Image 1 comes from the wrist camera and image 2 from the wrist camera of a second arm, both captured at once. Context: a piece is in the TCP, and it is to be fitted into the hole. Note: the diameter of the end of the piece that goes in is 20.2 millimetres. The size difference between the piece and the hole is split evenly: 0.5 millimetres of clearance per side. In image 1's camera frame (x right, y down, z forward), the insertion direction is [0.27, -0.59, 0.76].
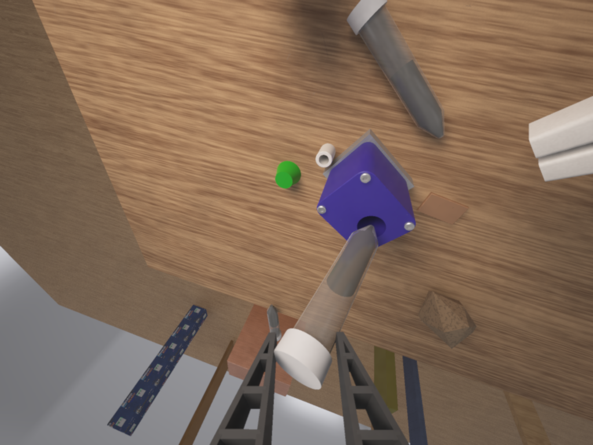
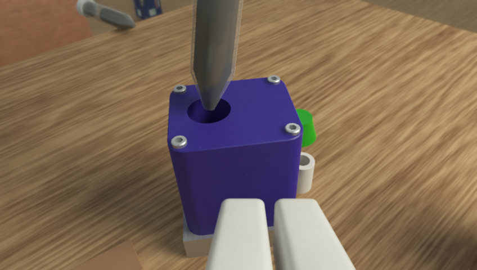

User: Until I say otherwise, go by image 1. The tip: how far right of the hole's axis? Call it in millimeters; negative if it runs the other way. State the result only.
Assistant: 0.0
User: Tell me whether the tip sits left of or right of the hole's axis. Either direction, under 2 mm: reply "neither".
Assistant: neither
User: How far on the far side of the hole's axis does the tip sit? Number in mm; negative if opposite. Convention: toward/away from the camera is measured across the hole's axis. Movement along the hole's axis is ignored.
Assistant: -0.1
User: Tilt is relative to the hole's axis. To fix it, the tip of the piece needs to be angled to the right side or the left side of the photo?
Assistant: It needs to be angled to the left side.
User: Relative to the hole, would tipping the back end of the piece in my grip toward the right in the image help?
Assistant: Yes
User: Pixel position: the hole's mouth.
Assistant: (371, 227)
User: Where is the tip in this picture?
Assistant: (371, 227)
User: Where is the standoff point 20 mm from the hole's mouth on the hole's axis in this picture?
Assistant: (370, 244)
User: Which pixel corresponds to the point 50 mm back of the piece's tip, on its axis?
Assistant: (347, 272)
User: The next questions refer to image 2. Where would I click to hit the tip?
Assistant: (209, 108)
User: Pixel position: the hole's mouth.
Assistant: (209, 109)
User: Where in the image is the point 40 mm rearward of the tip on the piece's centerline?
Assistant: (216, 22)
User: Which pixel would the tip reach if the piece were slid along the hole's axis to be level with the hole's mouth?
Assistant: (209, 109)
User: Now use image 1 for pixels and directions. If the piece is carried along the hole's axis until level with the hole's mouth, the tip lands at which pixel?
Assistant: (371, 227)
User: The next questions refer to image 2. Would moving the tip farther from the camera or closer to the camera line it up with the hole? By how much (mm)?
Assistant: 0.0 mm
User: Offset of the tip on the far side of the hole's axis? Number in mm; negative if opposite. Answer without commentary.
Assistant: 0.0
